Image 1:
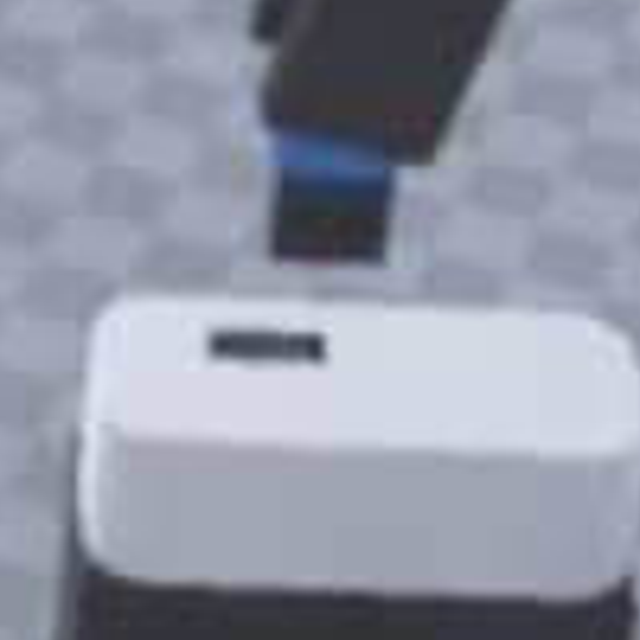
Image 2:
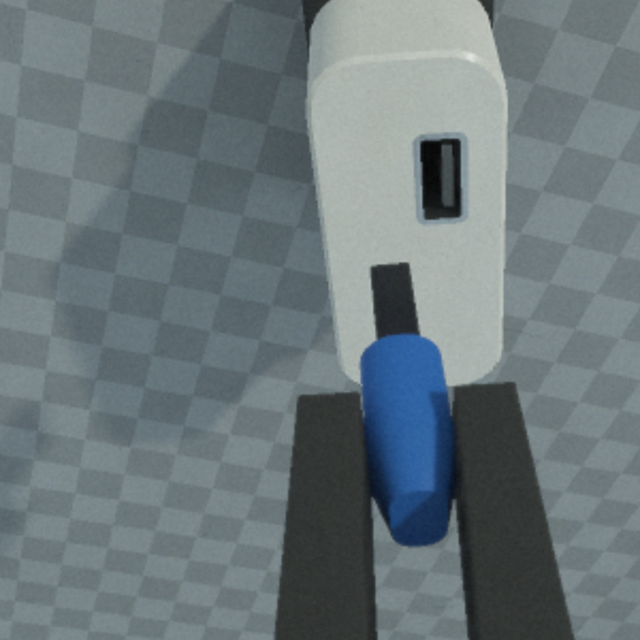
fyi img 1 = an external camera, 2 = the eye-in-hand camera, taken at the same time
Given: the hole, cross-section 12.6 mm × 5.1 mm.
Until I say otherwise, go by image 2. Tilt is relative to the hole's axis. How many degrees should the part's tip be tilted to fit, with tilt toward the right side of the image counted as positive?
3°
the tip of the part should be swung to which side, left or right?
right
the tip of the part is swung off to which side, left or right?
left
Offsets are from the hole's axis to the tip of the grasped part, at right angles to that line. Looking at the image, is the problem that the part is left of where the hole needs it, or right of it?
It's left of it.
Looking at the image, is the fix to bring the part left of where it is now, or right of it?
The fix is to bring it right.
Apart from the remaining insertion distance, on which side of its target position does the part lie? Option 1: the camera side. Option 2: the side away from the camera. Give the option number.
2
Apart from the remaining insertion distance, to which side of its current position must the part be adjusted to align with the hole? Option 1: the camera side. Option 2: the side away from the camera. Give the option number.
1
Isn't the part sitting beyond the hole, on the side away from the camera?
Yes
